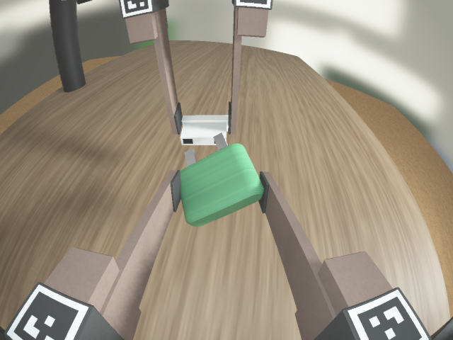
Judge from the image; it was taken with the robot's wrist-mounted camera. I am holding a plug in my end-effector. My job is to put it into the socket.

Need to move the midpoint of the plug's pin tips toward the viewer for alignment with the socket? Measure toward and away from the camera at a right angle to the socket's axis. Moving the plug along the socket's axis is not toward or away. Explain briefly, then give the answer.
Tip at (203, 143), socket at (203, 141)
Gap along the axis ≈ 6.0 mm
Pushed straight in, it lands at (204, 137)
Its miss has a component of 3.8 px toward the viewer
Scale that way ≈ 1.05 px/mm
Offset = 3.8 / 1.05 = 3.6 mm
=> No
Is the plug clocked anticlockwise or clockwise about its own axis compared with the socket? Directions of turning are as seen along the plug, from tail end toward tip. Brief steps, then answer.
Across its tip, its midline runs from (185, 153) to (222, 133)
Matched to the socket, that would run from (182, 148) to (224, 139)
So it's rolled about 23° anticlockwise
=> Anticlockwise
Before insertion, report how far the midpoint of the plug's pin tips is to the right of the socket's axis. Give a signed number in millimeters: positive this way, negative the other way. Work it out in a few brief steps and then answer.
Tip at (203, 143), socket at (203, 141)
Gap along the axis ≈ 6.0 mm
Pushed straight in, it lands at (204, 137)
Its miss has a component of 0.6 px to the right
Scale that way ≈ 1.45 px/mm
Offset = 0.6 / 1.45 = 0.4 mm
=> 0.4
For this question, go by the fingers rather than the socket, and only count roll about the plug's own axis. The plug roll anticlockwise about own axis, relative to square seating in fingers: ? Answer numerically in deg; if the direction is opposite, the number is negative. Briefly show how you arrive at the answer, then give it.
Across its tip, its midline runs from (185, 153) to (222, 133)
Square in the fingers, that would run from (182, 147) to (224, 139)
So it's rolled about 24° anticlockwise
=> 24
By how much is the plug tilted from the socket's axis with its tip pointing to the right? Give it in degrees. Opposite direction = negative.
-16
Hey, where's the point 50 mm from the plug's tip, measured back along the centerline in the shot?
(225, 210)
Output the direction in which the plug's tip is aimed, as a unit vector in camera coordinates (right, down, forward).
[-0.27, -0.76, 0.58]
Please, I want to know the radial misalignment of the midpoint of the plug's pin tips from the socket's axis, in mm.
3.7 mm
